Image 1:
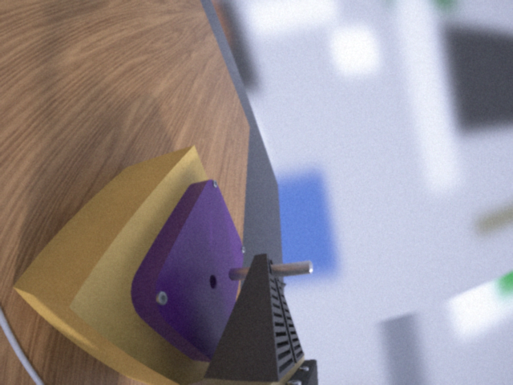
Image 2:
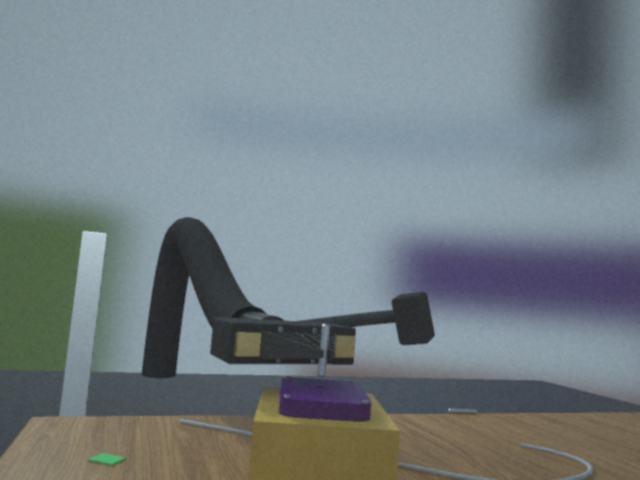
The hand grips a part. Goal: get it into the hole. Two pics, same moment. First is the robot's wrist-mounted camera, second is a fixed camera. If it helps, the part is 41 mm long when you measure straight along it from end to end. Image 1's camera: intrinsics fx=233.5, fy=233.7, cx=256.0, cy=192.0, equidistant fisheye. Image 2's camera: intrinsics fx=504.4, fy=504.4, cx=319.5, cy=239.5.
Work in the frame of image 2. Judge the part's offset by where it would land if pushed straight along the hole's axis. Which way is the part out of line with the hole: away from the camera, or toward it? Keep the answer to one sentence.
It is out of line toward the camera.

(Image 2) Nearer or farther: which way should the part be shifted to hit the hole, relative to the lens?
Farther

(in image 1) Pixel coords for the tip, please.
[230, 274]

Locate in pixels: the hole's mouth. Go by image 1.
[213, 281]

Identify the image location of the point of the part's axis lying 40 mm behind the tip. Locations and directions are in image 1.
[309, 267]

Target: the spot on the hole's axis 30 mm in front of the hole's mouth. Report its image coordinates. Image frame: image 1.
[270, 277]

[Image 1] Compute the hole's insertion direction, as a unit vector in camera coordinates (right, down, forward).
[-0.96, 0.18, 0.22]

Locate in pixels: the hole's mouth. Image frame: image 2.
[319, 386]

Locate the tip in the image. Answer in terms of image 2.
[321, 376]

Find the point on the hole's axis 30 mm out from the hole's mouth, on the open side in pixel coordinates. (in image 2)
[322, 349]

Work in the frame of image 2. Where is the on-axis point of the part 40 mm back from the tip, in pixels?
[326, 326]

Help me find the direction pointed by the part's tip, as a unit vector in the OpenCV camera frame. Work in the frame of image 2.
[-0.10, 0.98, -0.16]

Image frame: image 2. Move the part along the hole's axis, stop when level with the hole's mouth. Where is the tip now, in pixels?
[320, 387]

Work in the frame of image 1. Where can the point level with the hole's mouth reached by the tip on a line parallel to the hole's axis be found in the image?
[214, 275]

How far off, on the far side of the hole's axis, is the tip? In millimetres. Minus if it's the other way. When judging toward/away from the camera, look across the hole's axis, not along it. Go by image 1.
2
